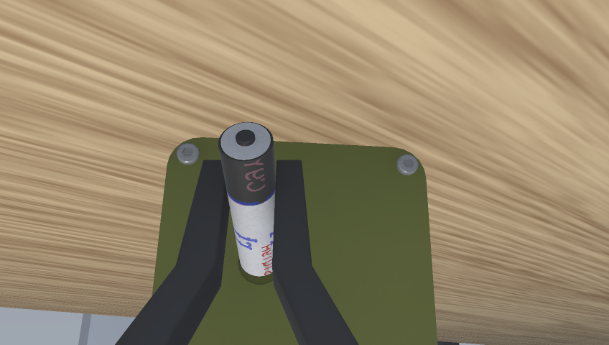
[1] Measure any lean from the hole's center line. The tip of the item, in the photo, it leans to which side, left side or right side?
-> right
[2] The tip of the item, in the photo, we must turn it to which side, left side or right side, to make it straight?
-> left
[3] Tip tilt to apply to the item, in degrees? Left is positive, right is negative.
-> +5°
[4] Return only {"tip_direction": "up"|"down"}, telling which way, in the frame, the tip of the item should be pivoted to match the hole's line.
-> {"tip_direction": "up"}
